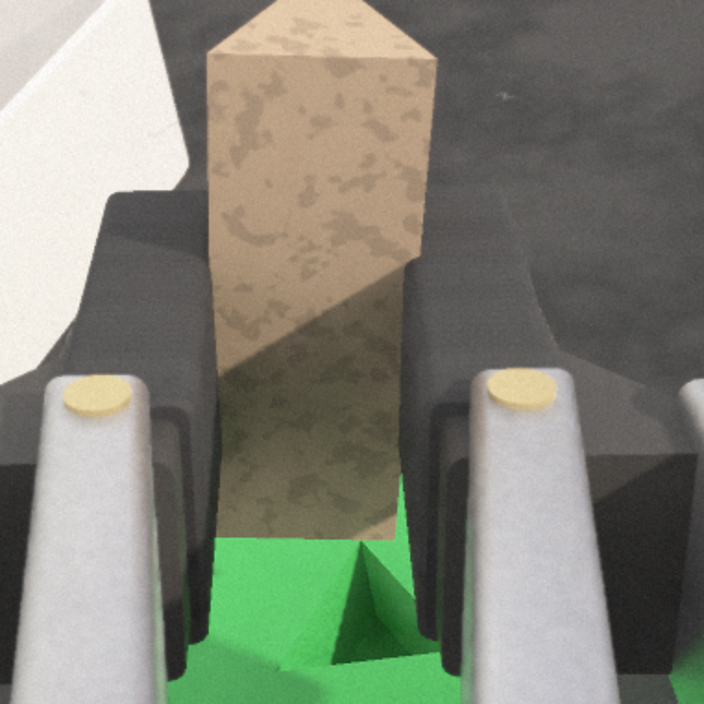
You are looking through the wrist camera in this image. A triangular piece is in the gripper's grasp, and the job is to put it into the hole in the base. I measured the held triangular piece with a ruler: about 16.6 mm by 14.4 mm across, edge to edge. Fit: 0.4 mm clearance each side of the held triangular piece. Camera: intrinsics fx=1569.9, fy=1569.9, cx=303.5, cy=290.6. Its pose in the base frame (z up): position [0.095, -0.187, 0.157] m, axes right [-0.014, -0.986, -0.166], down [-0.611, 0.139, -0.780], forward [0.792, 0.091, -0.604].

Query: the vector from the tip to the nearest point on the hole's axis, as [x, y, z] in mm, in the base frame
[-3.3, -3.7, 0.0]
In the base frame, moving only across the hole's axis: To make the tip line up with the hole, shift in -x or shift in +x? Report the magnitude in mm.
-x, 3.3 mm
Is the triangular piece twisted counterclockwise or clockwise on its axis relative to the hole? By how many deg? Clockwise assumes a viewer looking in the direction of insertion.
clockwise, 1 degree
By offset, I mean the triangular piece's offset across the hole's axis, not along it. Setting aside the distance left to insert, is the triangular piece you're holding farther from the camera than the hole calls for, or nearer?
Farther
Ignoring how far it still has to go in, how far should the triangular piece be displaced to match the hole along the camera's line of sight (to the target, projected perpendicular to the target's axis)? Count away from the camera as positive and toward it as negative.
-3.8 mm
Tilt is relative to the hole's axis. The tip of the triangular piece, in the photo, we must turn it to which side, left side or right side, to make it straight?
right
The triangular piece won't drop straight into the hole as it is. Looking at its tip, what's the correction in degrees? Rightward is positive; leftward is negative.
+11°
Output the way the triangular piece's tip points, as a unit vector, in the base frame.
[-0.01, 0.19, -0.98]
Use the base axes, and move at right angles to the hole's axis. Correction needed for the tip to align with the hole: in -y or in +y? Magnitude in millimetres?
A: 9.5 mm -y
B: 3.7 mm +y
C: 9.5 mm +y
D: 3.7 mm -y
D
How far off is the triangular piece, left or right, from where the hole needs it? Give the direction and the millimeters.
3.2 mm left
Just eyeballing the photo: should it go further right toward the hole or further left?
It should go further right.
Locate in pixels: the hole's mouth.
[365, 618]
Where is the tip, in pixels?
[303, 501]
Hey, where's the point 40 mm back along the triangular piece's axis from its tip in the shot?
[317, 136]
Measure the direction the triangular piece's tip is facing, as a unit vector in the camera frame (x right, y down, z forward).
[-0.03, 0.80, 0.60]
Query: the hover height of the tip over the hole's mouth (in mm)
13.5 mm
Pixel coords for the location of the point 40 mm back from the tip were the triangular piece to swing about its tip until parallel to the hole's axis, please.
[219, 144]
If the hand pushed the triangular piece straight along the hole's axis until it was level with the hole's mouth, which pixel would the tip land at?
[326, 596]
